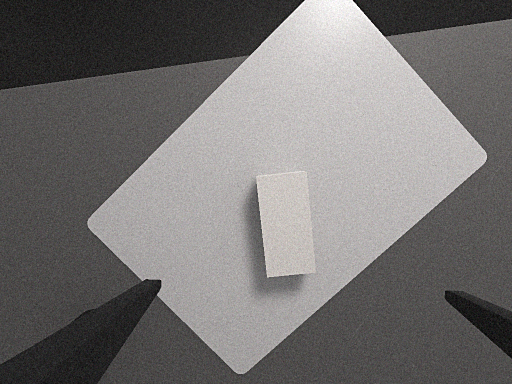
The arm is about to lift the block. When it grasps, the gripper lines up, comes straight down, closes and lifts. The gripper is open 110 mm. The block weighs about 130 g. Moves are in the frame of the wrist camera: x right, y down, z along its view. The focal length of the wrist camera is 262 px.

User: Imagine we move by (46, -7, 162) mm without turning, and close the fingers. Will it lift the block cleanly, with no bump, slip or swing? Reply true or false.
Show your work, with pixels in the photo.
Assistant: Open fingertips: (264, 220) and (374, 224)
Their height above the table: 14 mm
Way in: a finger hits the block at (264, 225).
Answer: false

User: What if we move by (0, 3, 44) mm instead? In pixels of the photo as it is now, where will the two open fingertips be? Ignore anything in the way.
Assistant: (189, 261) and (387, 268)

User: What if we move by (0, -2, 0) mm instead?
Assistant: (161, 278) and (444, 289)

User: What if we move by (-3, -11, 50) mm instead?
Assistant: (187, 235) and (377, 242)

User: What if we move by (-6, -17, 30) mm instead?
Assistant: (170, 229) and (389, 236)
